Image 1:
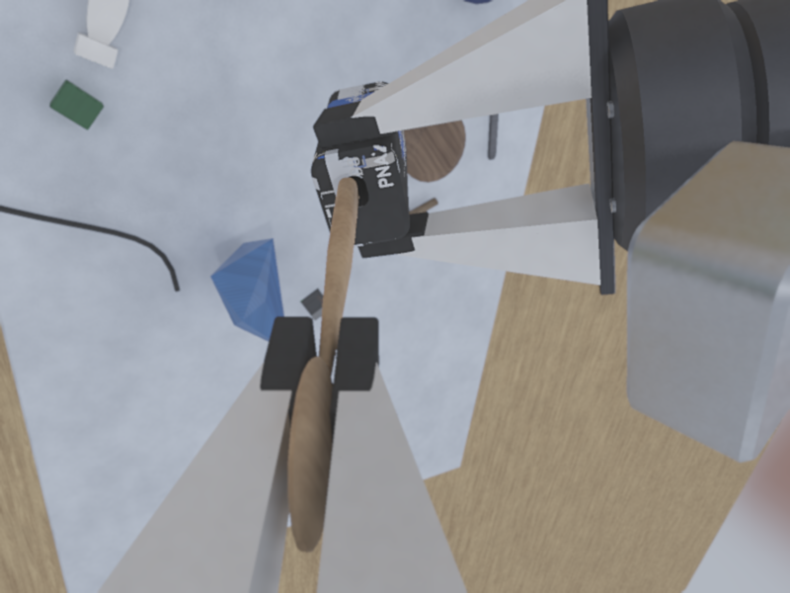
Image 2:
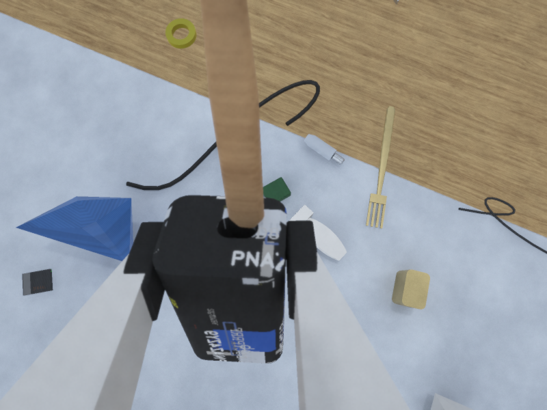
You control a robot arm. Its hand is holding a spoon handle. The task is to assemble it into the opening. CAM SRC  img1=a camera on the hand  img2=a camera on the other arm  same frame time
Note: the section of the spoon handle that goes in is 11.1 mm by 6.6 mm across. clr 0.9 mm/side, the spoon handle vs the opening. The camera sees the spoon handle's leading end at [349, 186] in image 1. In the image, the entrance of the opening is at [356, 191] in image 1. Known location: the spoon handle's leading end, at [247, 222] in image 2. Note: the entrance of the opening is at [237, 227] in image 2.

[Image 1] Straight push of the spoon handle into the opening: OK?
Not yet. Turn the spoon handle 5° counterclockwise, as seen from its rear end. Shift the spoon handle 3 mm right and 2 mm farther from the camera. Then guide it straight in.
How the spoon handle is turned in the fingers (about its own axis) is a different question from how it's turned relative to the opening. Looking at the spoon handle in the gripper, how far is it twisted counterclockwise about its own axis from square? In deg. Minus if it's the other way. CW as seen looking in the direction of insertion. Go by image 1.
7
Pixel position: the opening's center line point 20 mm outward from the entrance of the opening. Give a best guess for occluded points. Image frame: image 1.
[353, 220]
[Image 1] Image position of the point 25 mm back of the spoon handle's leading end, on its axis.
[344, 222]
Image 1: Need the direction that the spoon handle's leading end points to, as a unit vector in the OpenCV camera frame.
[0.00, -0.63, 0.78]
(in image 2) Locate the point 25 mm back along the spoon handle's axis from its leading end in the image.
[240, 163]
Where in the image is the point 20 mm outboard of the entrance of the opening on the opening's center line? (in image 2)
[231, 181]
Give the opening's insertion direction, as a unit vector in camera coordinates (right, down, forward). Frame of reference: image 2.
[0.01, 0.66, 0.75]
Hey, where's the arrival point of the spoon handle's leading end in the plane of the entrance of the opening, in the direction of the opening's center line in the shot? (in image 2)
[247, 222]
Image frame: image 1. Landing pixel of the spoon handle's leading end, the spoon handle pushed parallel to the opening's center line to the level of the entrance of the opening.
[349, 185]
